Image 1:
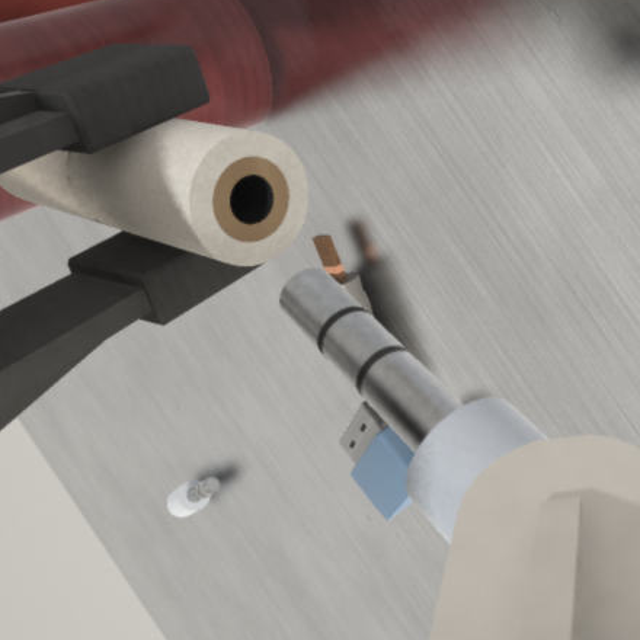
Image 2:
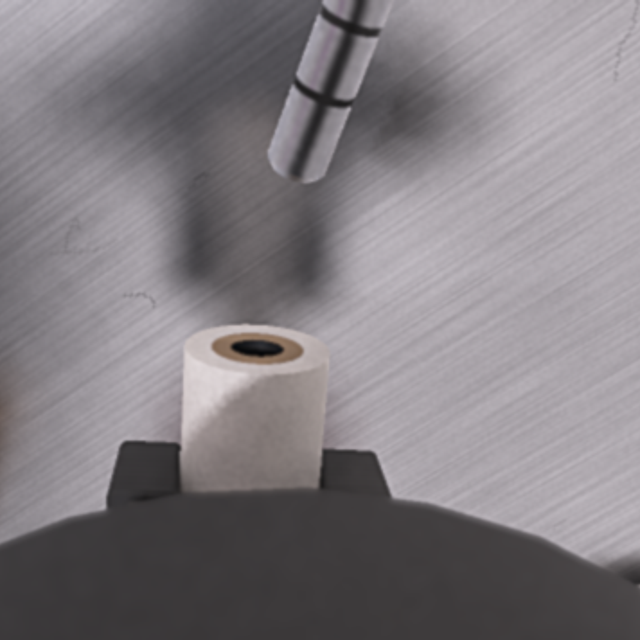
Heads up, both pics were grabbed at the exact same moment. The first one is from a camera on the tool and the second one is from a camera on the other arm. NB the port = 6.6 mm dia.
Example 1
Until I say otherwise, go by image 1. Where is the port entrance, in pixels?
(252, 199)
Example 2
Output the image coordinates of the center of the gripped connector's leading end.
(302, 288)
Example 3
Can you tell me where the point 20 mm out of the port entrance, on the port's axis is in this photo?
(350, 223)
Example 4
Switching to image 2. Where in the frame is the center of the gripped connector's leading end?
(292, 172)
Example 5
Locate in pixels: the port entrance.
(257, 348)
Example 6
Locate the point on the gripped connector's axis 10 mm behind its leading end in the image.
(326, 84)
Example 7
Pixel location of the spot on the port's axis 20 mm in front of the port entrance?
(266, 184)
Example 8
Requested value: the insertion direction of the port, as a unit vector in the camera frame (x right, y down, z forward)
[-0.05, 0.91, 0.40]
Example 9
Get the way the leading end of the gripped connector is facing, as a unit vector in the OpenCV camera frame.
[-0.32, 0.77, 0.55]
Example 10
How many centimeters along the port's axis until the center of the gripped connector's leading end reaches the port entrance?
2.38 cm
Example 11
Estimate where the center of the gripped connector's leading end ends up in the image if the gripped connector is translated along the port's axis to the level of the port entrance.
(278, 382)
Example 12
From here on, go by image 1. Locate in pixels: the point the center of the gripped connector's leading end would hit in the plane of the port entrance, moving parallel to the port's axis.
(184, 251)
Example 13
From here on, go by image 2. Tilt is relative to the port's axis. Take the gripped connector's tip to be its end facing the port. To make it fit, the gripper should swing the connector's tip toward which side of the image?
Right
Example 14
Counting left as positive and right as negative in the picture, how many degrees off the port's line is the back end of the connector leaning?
-16°
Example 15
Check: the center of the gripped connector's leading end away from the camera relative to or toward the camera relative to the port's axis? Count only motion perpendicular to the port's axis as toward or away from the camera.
toward
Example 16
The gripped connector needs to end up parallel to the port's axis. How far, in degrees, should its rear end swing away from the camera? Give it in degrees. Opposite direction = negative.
11
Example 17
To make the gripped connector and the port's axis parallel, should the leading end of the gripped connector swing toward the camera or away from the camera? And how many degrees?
toward, 11°
